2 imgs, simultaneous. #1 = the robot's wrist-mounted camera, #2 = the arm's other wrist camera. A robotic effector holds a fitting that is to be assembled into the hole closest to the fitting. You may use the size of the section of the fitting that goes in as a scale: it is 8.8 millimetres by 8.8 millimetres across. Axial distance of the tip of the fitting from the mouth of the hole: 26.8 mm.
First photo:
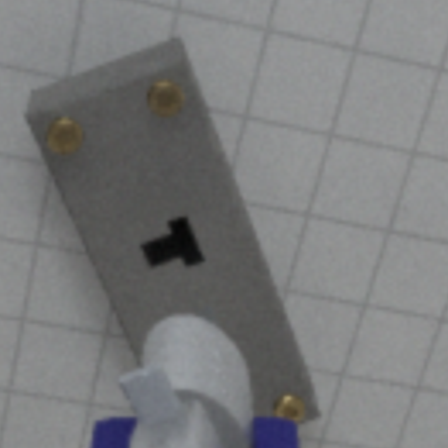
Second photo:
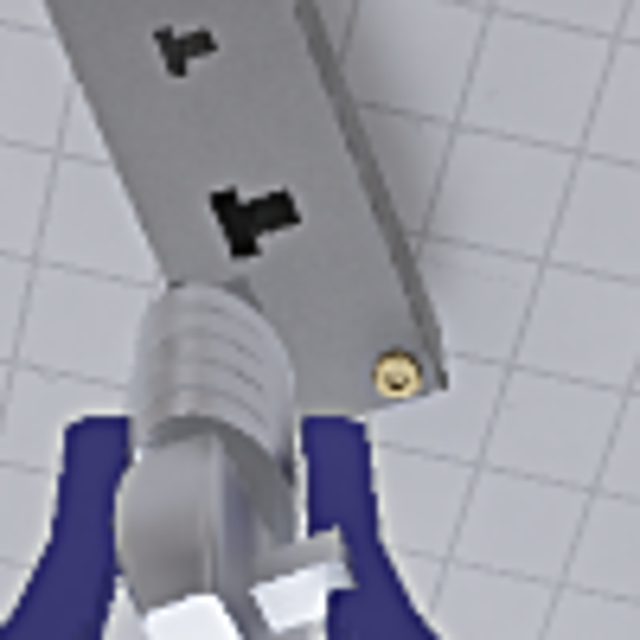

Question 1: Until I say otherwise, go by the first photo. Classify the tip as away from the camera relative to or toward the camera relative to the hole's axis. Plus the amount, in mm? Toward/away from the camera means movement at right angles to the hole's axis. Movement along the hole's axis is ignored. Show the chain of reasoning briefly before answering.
The first photo: tip at (197, 334), hole at (170, 247)
The second photo: tip at (216, 301), hole at (257, 217)
Let g be the gap along the axis, d the offset away from the first photo's camera, and s the offset to the right in the first photo
s ≈ 3.6 mm
In the first photo it looks 14.9 mm out along the axis: 0.42 g + 0.91 d - 0.02 s = 14.9
In the second photo it looks 9.8 mm out along the axis: 0.48 g - 0.87 d + 0.11 s = 9.8
Solving: g = 26.9 mm, d = 4.0 mm
Answer: away, 4.0 mm
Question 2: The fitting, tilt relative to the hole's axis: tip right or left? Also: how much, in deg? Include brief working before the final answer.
Tip at (197, 334)
30 mm back along its center line: (196, 433)
If it were straight, that would be at (206, 437)
The difference has a component of 9.8 px left
At about 6.91 px/mm, that's 9.8 / 6.91 = 1.4 mm
Its rear end leans asin(1.4 / 30) = 3° that way, so its tip points right
Answer: right, 3 degrees
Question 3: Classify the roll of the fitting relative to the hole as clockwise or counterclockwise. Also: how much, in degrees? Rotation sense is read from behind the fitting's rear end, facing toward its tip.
counterclockwise, 3 degrees
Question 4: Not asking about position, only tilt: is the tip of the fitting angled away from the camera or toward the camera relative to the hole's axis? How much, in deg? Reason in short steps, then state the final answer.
If it were straight, the fitting would be seen about 29° from end-on
It's seen about 28° from end-on
Its rear end leans 29 - 28 = 1° toward the camera, so its tip points away from the camera
Answer: away, 1 degree
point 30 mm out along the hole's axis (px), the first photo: (174, 324)
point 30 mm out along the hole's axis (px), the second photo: (249, 346)
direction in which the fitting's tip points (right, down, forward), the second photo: [0.00, -0.34, 0.94]
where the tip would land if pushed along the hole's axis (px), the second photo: (228, 190)
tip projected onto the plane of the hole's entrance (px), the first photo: (190, 265)
